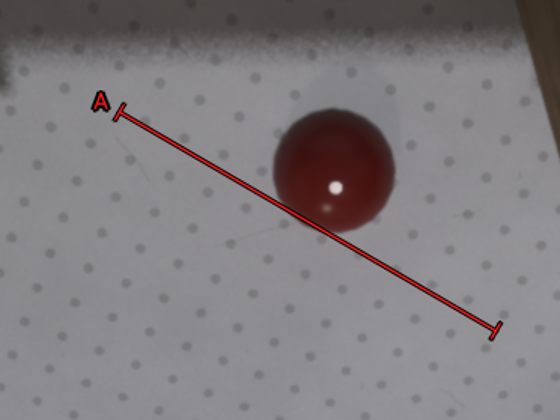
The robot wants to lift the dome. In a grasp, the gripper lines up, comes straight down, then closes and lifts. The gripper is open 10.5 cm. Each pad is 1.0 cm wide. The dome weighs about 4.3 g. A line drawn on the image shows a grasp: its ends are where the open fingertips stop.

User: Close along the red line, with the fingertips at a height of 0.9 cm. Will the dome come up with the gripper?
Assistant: No.
